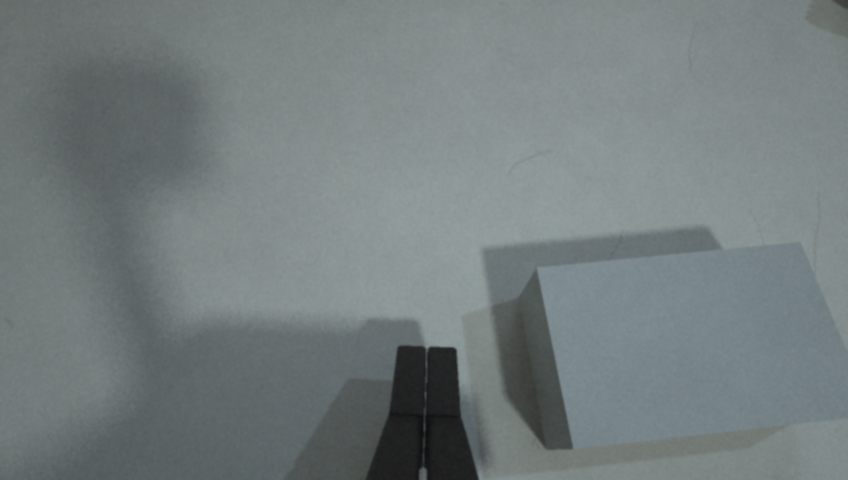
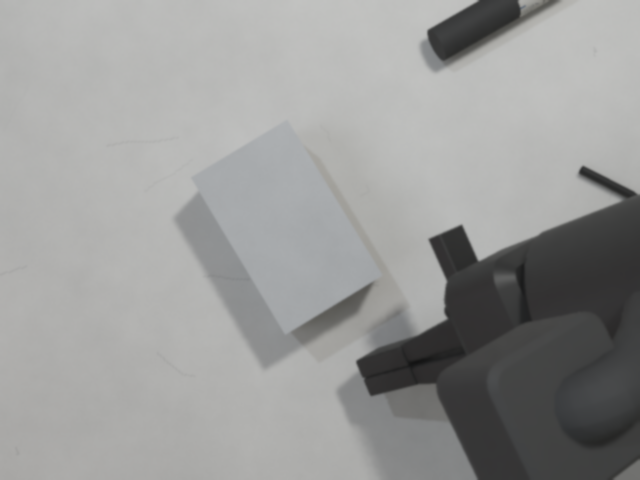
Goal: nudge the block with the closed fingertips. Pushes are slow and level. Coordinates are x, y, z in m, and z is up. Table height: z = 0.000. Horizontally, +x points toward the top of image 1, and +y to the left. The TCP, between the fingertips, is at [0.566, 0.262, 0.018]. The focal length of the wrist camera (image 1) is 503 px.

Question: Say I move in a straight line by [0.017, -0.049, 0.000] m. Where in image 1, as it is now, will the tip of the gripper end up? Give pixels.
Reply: [590, 313]

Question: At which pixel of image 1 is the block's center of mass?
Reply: [670, 347]

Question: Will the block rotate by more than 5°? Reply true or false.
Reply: true

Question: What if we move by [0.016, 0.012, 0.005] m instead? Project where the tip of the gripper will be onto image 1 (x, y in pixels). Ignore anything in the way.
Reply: [386, 313]

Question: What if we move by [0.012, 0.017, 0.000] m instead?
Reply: [367, 328]
